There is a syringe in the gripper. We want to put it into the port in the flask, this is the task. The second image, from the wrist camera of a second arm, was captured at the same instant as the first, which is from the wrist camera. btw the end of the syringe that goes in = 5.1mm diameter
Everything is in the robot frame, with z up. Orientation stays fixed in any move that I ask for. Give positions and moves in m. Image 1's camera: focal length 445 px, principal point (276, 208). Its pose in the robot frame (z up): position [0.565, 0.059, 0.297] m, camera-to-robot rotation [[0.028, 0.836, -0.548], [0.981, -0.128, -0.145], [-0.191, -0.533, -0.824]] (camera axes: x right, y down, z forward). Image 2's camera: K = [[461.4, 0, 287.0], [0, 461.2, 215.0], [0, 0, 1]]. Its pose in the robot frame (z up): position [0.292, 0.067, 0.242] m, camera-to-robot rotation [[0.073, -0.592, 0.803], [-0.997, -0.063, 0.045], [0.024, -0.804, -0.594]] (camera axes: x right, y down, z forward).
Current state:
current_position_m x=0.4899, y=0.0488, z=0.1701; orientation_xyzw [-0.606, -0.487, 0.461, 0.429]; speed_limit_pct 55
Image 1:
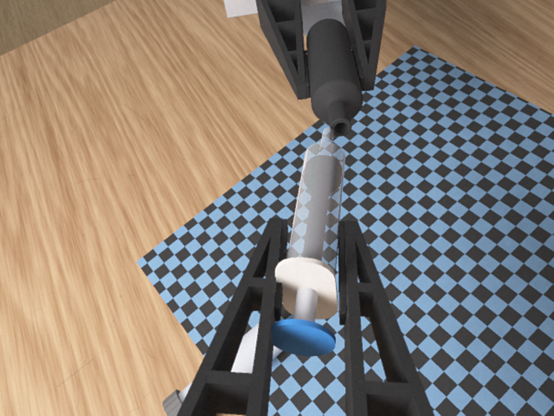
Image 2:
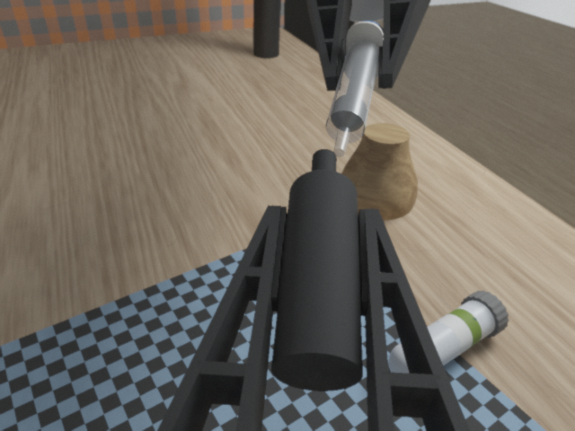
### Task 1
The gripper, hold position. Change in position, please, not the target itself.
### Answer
x=0.0000, y=0.0000, z=0.0000
